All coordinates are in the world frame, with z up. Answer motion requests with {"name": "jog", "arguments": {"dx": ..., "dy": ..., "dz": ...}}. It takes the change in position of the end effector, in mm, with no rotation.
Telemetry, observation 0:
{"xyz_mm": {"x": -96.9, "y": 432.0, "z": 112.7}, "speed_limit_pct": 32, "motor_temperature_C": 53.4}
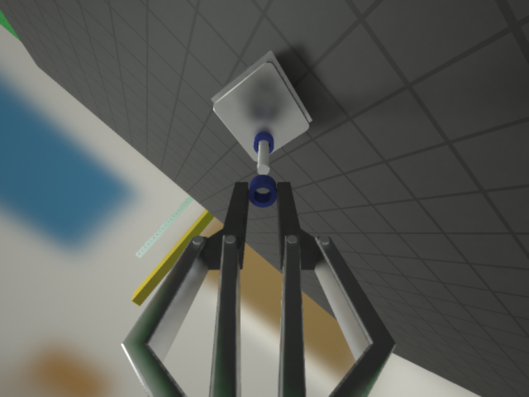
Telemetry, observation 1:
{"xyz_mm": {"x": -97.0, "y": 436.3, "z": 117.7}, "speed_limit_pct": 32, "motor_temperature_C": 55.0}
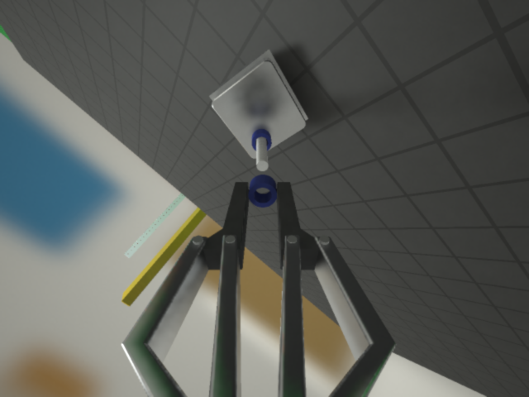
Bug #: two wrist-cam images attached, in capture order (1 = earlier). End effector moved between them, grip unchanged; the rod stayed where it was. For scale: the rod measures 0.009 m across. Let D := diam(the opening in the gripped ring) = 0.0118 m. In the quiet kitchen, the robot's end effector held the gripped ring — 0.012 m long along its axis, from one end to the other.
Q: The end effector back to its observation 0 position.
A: {"name": "jog", "arguments": {"dx": 0.1, "dy": -4.3, "dz": -5.0}}
